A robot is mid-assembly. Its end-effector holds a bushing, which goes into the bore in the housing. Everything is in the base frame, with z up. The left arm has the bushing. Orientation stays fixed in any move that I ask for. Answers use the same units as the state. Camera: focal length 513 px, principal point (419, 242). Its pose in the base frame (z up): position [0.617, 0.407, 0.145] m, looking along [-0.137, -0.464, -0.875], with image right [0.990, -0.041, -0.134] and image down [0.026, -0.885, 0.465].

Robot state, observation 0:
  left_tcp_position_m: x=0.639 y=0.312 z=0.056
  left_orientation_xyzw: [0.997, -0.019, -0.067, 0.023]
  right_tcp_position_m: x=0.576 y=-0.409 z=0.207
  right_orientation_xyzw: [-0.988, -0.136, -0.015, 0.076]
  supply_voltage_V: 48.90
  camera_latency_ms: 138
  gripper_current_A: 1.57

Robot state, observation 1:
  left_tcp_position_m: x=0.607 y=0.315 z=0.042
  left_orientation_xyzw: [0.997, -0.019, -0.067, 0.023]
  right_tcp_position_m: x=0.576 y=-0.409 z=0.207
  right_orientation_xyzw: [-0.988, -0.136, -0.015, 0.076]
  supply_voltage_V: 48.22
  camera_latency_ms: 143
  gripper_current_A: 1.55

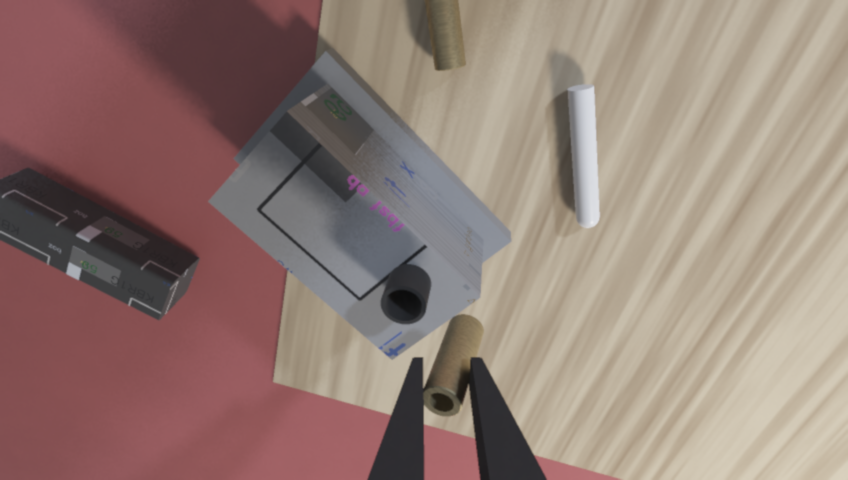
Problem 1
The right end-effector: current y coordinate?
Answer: -0.409 m
